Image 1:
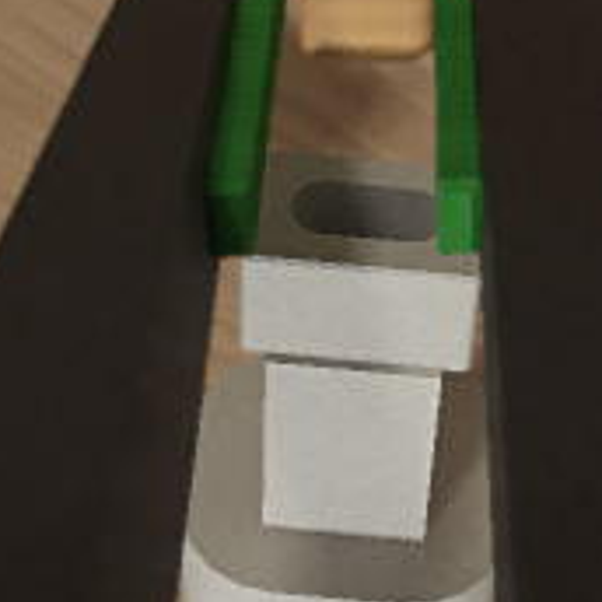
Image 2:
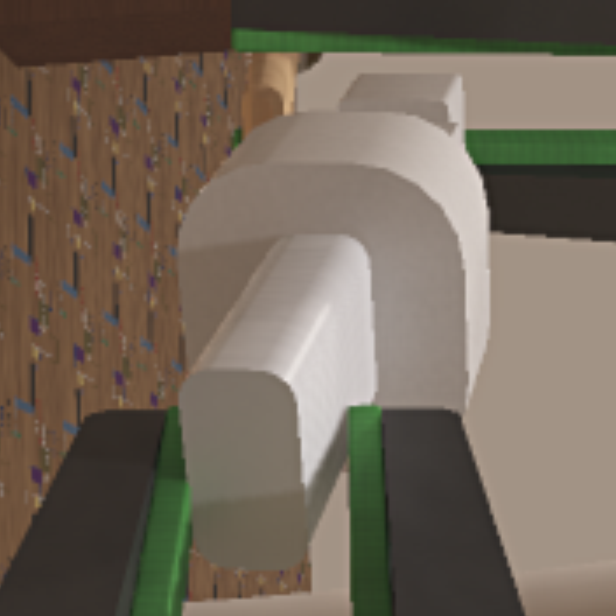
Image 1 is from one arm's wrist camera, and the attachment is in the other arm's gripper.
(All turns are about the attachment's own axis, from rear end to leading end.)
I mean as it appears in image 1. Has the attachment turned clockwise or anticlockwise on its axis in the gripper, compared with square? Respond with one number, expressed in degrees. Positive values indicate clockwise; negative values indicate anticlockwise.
3
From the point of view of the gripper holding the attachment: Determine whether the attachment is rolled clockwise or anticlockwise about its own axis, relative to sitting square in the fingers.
Anticlockwise
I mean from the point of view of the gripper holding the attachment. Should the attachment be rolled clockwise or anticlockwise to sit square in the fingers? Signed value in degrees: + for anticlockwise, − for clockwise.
-3
